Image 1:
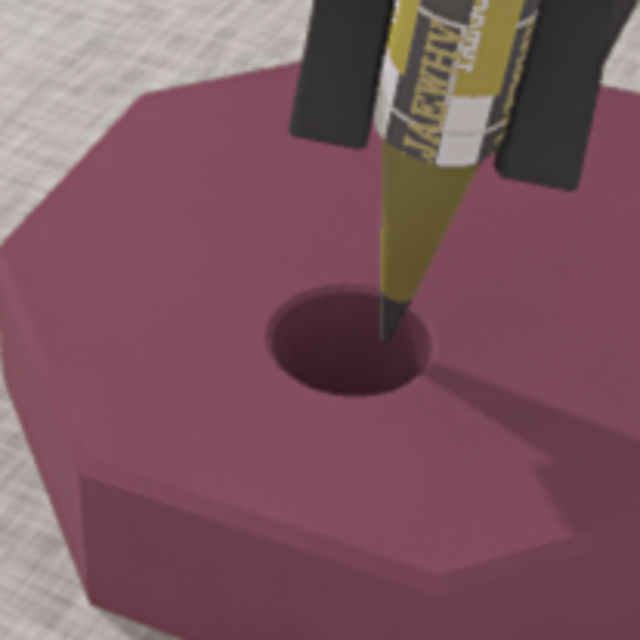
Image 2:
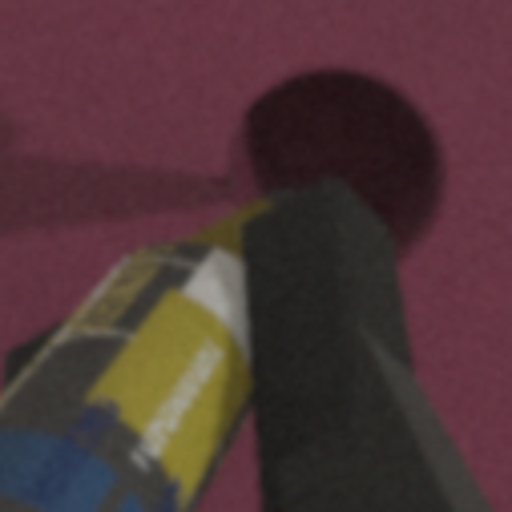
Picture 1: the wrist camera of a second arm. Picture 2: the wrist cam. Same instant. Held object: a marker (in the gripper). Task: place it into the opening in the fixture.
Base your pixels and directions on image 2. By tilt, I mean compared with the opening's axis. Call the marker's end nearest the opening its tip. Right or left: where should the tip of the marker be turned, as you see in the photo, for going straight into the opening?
left

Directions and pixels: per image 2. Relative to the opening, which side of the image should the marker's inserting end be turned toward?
Left

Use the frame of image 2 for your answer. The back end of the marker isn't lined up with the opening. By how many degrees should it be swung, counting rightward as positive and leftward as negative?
+7.2°

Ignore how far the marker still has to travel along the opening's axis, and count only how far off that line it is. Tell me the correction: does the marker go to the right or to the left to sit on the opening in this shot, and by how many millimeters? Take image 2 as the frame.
To the right, 3.8 millimeters

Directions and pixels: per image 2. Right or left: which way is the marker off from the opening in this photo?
It's off to the left.

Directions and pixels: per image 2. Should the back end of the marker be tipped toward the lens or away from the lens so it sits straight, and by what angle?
Toward the lens, 4.4°

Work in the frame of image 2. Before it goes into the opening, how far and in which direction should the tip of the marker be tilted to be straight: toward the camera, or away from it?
4.4° away from the camera

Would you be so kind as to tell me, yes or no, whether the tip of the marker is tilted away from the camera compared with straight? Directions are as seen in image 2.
No

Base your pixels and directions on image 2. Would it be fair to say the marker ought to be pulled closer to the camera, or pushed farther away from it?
pulled

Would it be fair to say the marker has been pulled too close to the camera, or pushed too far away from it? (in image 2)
pushed
